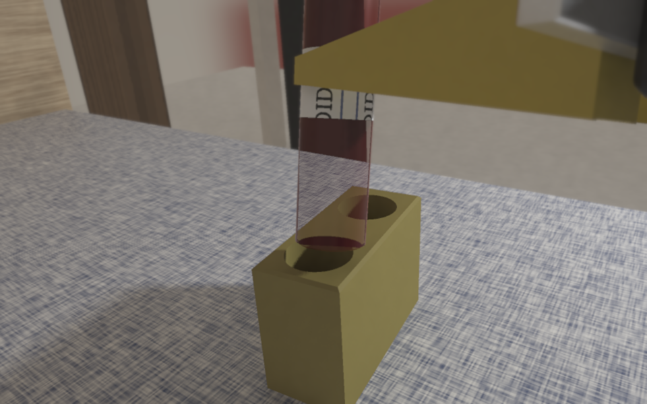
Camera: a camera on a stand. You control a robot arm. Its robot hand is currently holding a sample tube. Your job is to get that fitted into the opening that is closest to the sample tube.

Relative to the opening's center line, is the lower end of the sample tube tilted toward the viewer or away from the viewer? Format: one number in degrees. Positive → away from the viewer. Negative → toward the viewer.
-15
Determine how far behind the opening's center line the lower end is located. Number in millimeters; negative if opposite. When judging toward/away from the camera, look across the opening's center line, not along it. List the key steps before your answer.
Lower end at (330, 243), opening at (318, 253)
Gap along the axis ≈ 9.7 mm
Pushed straight in, it lands at (331, 264)
Its miss has a component of 11.6 px toward the viewer
Scale that way ≈ 1.23 px/mm
Offset = 11.6 / 1.23 = 9.4 mm
Answer: -9.4
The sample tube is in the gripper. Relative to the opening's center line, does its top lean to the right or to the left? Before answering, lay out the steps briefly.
Lower end at (330, 243)
50 mm back along its center line: (336, 118)
If it were straight, that would be at (323, 122)
The difference has a component of 14.3 px to the right
At about 2.67 px/mm, that's 14.3 / 2.67 = 5.4 mm
Its top leans asin(5.4 / 50) = 6° that way, so its lower end points to the left
Answer: Right
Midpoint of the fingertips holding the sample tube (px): (329, 75)
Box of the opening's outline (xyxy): [283, 236, 353, 272]
